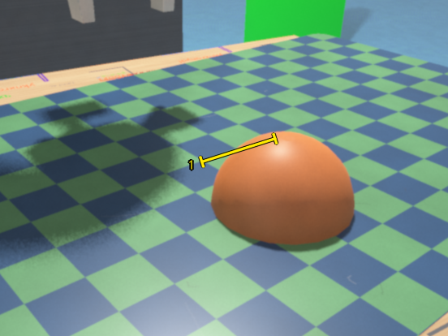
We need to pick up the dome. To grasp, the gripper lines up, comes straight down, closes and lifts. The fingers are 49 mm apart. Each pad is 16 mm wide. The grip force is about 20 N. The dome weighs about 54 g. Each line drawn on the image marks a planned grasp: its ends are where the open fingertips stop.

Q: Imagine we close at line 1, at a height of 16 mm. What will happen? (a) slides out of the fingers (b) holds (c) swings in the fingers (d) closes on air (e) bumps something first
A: a
